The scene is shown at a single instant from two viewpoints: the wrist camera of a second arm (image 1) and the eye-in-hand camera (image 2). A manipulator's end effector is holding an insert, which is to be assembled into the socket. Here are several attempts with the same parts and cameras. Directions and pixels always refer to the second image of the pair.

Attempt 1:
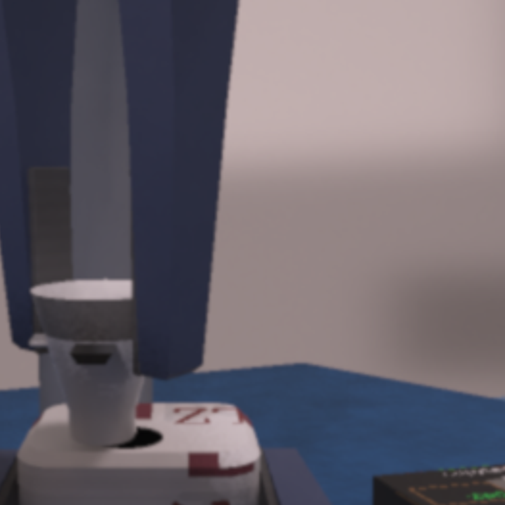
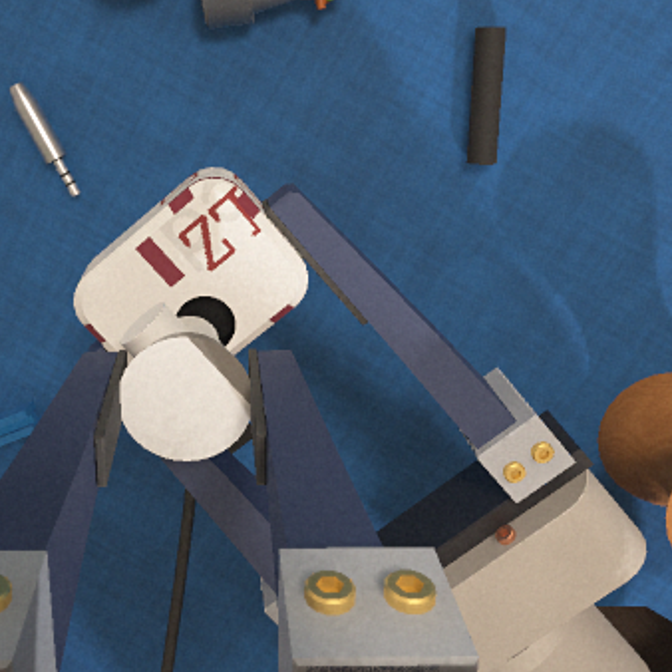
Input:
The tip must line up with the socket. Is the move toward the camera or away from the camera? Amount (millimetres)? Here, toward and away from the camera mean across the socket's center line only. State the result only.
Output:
4.1 mm toward
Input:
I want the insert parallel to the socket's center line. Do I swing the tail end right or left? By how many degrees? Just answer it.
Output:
0°
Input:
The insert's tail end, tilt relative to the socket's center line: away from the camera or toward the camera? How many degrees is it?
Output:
0°
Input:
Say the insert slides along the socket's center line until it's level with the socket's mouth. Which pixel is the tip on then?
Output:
(190, 341)

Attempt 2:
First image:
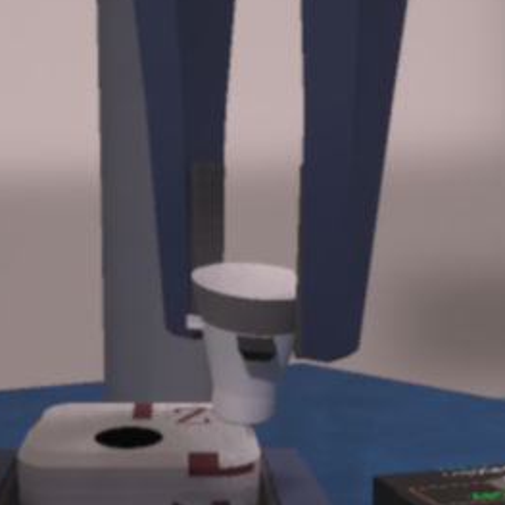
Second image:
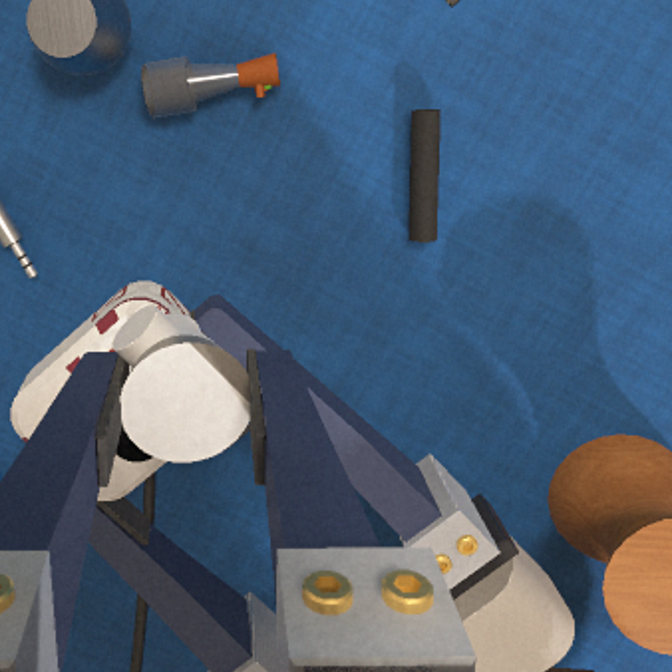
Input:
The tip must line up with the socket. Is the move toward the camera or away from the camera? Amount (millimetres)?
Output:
26.1 mm away
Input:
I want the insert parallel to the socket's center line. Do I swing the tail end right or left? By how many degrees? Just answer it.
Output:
9° left
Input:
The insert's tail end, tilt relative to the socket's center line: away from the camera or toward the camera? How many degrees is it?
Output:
2° away
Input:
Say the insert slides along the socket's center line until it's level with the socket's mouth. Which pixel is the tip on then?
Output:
(173, 336)

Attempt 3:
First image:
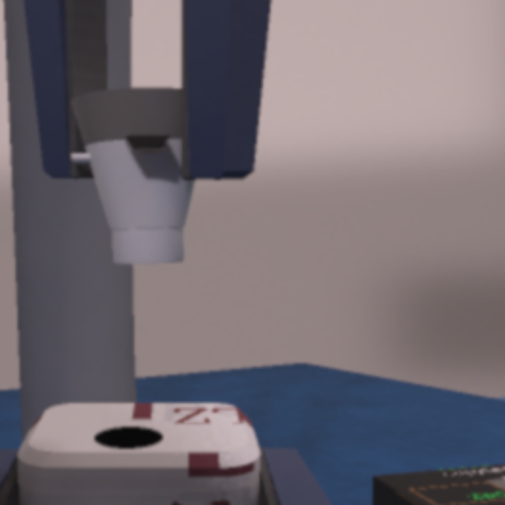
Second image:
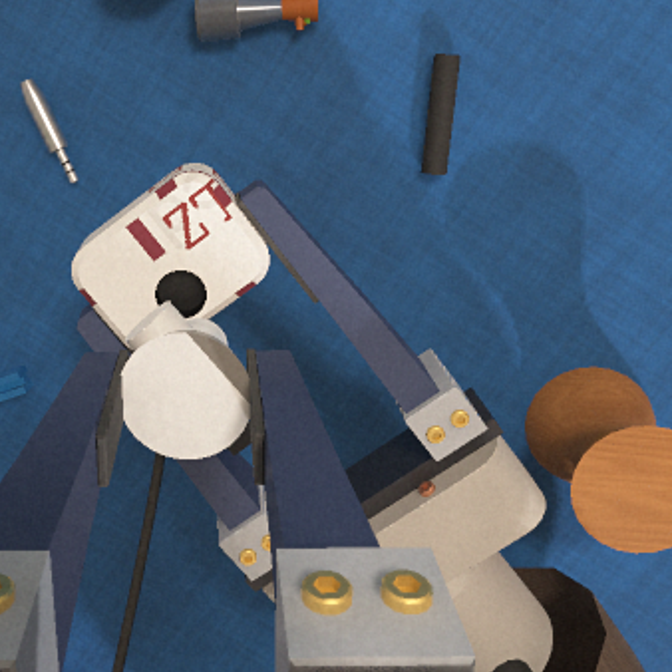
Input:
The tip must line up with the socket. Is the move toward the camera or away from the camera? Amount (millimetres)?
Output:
0.5 mm away
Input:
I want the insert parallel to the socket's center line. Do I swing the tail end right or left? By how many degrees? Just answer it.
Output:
4° right
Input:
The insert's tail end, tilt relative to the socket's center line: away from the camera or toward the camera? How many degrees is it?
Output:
2° toward
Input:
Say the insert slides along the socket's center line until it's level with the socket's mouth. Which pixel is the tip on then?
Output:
(201, 294)

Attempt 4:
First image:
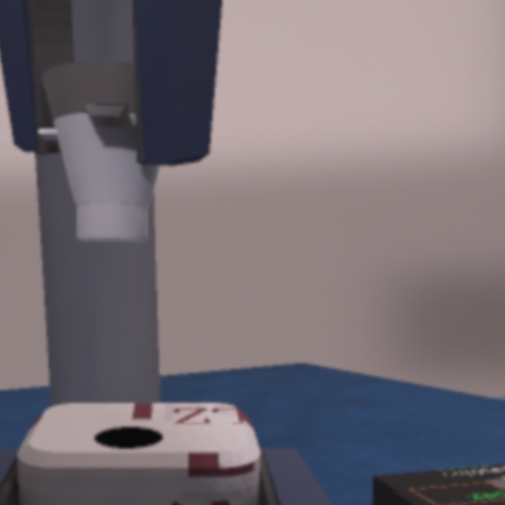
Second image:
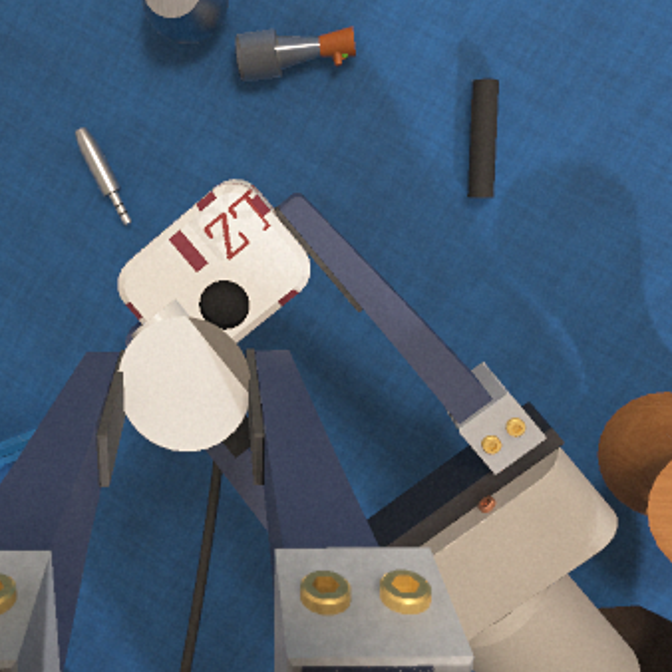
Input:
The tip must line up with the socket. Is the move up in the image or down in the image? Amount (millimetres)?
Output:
2.9 mm up
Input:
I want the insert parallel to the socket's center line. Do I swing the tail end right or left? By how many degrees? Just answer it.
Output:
5° right
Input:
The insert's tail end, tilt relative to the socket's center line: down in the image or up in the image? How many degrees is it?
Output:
7° up
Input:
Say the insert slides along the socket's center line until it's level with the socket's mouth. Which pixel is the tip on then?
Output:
(221, 315)

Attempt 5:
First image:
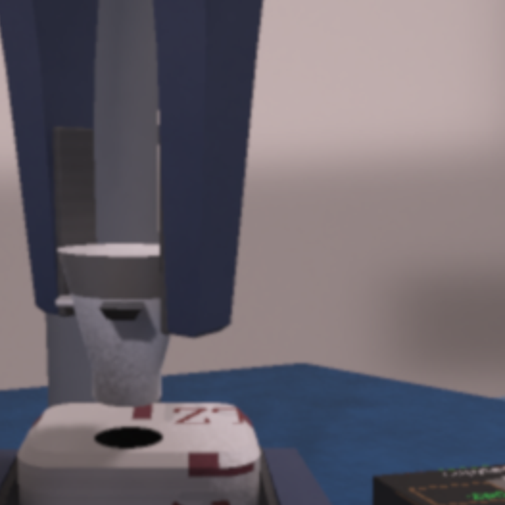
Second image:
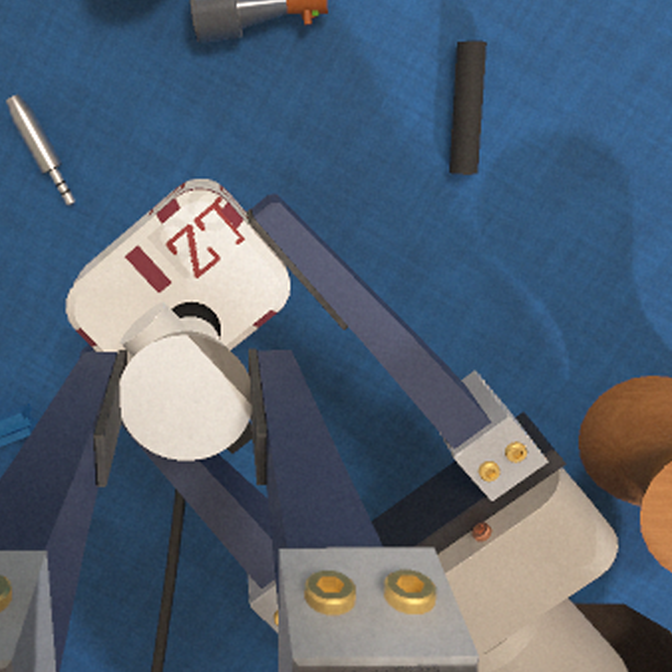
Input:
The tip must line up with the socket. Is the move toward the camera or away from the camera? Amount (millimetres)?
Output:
0.3 mm toward
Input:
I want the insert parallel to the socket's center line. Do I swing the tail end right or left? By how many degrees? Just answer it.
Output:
0°
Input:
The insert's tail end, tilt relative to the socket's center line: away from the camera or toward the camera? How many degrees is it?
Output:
1° toward
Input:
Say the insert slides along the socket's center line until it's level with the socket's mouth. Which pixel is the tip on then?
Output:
(191, 330)
